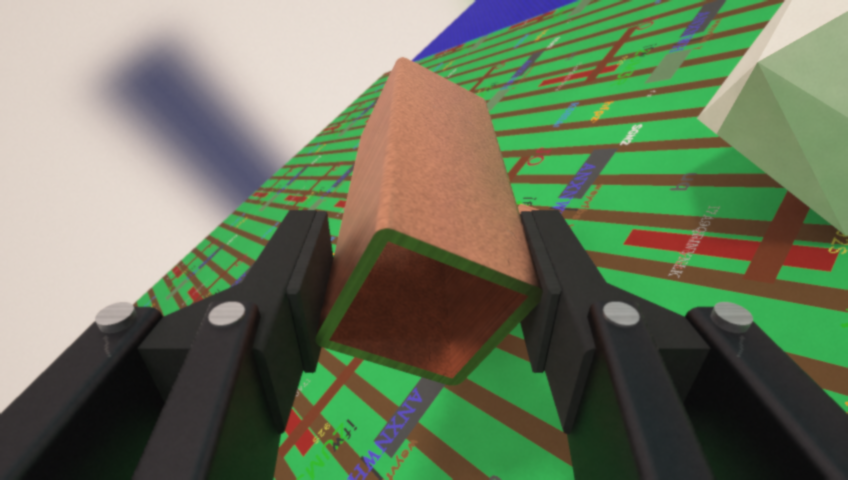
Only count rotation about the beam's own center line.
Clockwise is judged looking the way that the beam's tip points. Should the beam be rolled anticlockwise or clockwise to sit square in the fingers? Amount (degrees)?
anticlockwise, 27°

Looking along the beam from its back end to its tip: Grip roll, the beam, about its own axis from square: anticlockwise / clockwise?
clockwise
